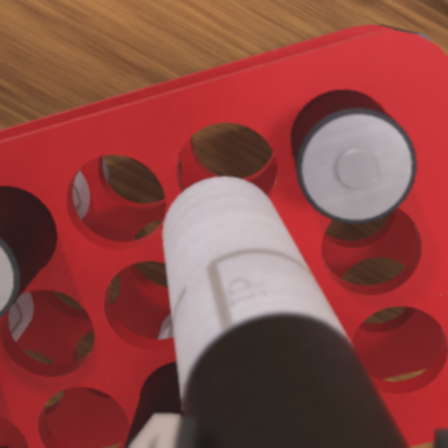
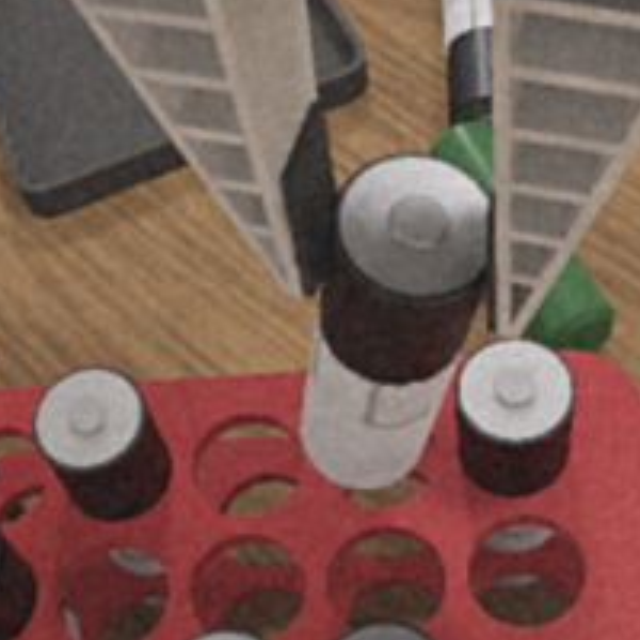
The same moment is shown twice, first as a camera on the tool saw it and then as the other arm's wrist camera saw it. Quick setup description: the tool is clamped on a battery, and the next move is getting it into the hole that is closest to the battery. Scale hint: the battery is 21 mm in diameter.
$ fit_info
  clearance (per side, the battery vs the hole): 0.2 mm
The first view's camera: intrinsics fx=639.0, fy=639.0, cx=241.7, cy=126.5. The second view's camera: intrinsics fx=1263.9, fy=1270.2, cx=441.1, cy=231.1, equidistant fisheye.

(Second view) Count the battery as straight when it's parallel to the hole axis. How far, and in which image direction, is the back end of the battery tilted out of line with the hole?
9.1° to the right

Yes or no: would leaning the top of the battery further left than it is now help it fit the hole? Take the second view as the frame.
yes

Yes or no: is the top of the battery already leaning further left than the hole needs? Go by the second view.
no

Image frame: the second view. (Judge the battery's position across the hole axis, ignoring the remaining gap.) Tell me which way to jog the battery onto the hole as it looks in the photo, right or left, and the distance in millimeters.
Right, 2.1 millimeters

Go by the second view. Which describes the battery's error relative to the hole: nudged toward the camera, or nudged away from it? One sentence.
It's nudged toward the camera.

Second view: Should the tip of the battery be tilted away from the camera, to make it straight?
No
